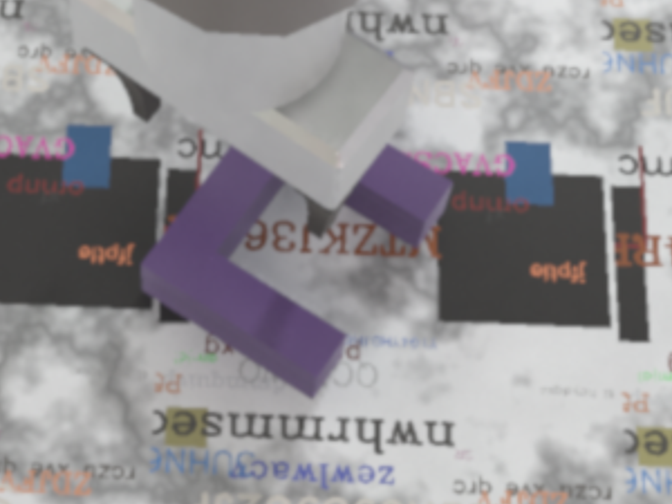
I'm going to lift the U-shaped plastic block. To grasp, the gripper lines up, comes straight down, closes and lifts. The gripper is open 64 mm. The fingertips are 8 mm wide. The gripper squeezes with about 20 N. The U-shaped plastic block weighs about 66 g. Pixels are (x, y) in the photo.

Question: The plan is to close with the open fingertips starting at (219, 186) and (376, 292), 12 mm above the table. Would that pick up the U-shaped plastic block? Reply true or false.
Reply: false
